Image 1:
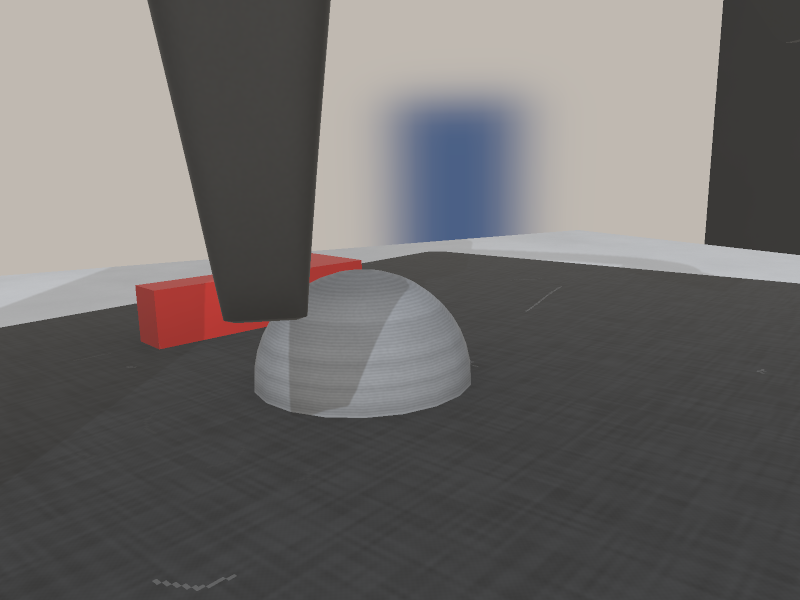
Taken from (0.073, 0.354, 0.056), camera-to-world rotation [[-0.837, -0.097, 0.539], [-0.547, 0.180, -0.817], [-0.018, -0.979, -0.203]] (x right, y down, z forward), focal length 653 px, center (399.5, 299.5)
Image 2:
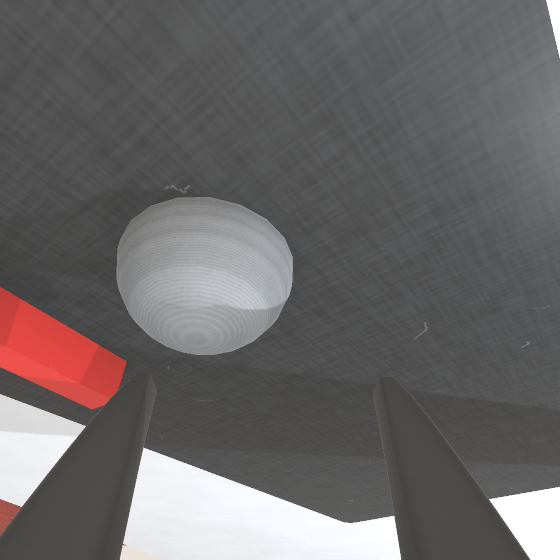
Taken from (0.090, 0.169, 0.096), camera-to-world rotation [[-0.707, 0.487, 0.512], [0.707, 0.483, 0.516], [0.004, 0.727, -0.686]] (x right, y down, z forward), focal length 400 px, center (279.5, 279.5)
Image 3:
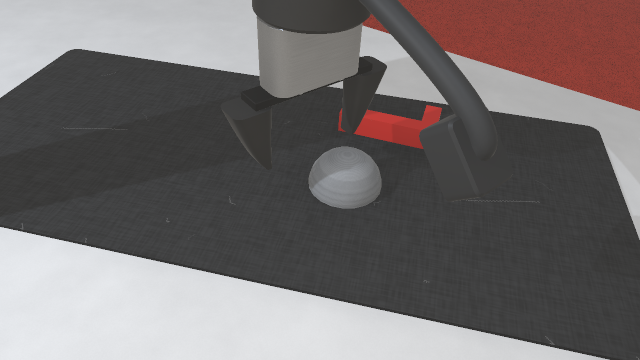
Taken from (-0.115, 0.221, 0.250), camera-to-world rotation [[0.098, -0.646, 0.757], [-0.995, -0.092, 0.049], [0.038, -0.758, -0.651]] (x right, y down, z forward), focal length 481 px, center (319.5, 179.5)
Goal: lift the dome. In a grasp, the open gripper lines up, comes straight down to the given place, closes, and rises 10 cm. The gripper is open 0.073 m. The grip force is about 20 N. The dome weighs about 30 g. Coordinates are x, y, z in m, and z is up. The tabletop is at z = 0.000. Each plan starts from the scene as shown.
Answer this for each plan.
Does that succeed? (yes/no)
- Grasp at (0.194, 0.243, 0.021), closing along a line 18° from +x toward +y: no
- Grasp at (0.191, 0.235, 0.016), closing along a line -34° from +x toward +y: no
